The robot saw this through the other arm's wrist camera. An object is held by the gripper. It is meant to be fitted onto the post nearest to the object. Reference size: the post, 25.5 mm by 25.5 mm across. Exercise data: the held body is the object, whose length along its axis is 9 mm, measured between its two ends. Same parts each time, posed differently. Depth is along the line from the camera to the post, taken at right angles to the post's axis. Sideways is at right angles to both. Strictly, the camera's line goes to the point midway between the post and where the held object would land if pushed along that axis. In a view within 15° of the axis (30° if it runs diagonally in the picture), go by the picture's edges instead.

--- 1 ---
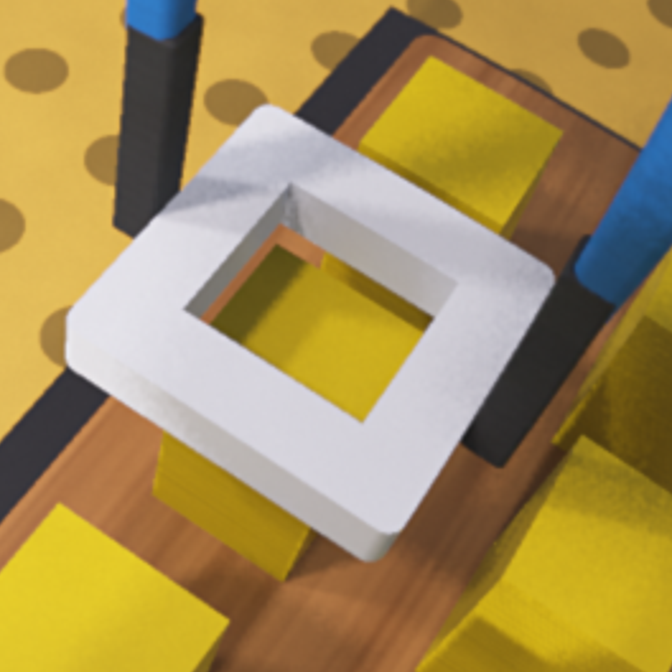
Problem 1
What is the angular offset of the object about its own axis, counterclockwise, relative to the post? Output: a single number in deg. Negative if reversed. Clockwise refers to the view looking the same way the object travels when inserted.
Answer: 0
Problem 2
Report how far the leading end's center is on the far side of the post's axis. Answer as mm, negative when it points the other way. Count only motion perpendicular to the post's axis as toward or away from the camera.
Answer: 0.0

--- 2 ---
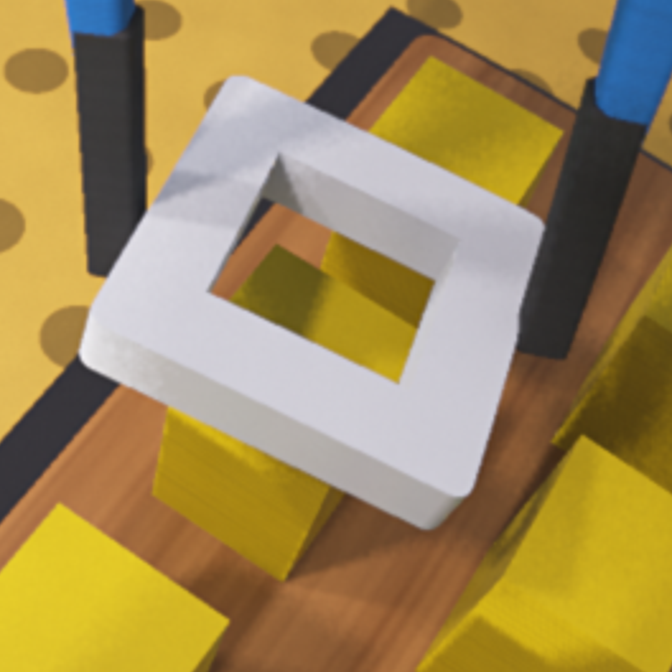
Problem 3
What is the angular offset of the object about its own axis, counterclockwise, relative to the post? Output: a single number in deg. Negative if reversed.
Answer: 11
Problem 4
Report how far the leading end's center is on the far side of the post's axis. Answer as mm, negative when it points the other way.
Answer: 0.2

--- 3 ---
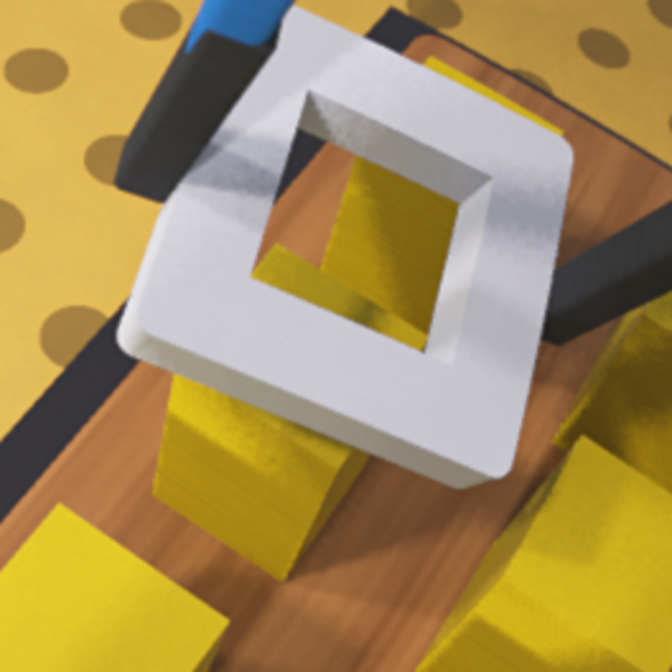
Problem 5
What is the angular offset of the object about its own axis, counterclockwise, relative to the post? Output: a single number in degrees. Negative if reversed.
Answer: 19
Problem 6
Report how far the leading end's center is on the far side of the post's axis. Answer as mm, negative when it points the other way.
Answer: 3.9

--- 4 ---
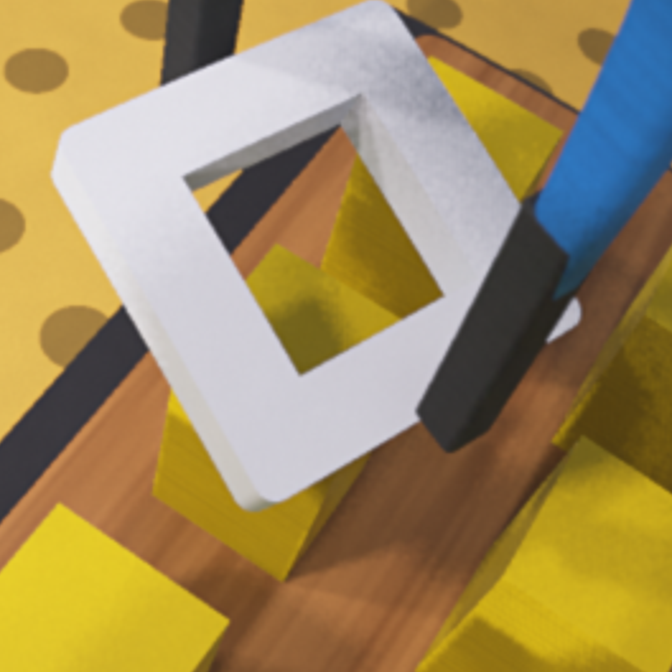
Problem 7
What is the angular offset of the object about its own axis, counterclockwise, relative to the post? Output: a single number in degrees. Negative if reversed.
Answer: -23
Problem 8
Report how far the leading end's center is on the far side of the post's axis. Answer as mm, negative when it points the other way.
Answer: 0.1

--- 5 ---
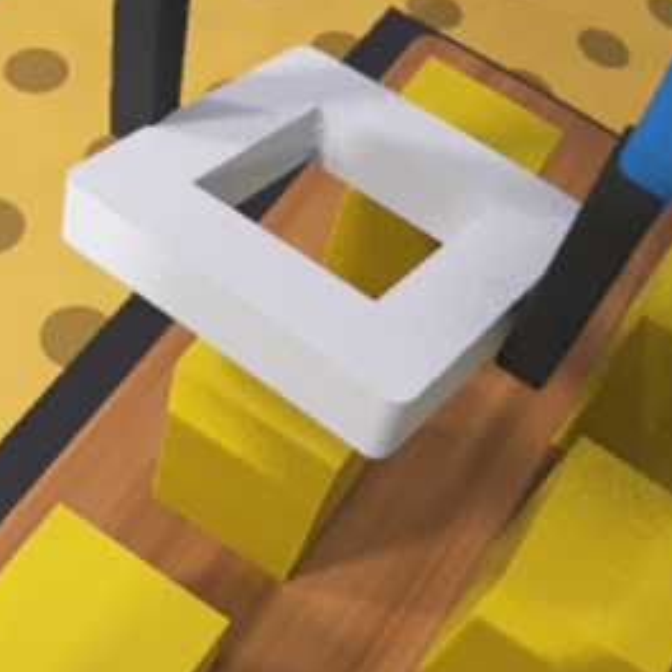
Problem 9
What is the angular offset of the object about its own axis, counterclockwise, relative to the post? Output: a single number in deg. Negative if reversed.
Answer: -8
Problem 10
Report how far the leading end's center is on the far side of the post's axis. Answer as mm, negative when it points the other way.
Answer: 1.7

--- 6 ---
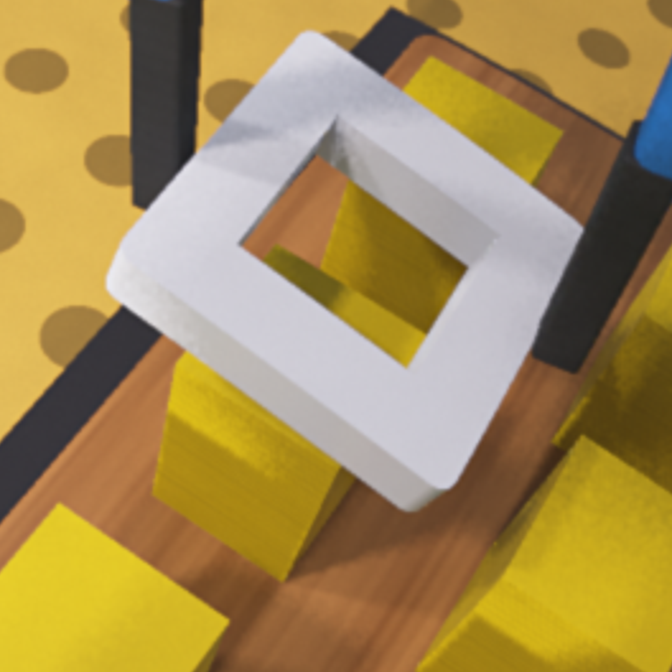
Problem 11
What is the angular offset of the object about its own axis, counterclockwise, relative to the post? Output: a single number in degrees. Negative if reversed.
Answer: 2
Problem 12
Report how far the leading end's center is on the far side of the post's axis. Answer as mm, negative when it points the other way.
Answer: 6.1

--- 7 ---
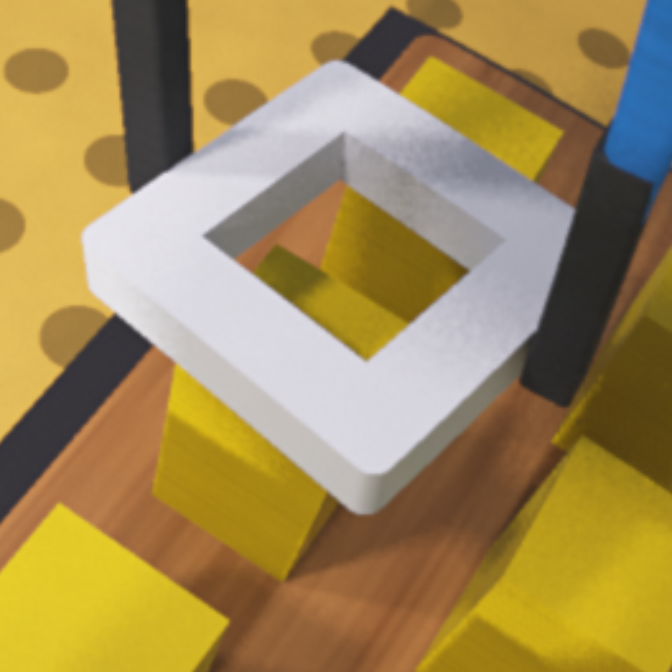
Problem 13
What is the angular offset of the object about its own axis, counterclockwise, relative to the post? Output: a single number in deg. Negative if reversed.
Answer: -12
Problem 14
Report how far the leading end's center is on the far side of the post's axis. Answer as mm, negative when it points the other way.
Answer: 1.2

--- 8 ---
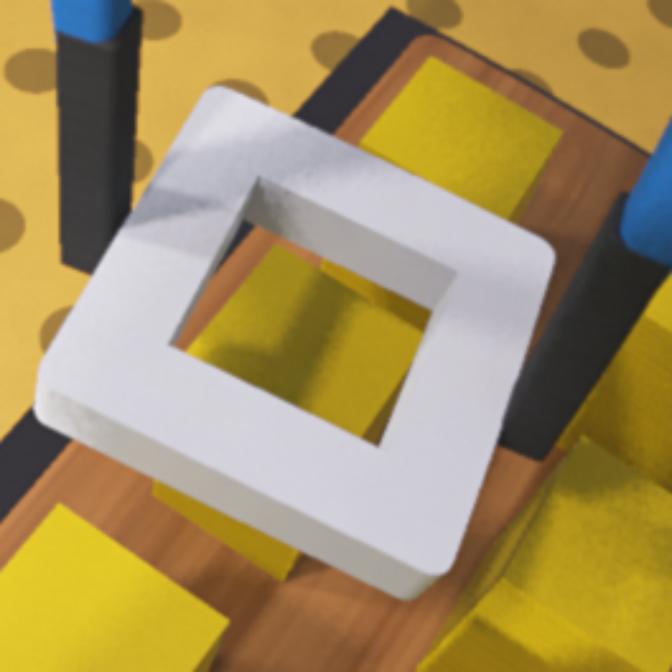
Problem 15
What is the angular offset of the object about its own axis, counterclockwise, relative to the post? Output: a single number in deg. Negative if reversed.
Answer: 10
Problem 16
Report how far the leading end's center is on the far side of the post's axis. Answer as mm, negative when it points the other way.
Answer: -11.4
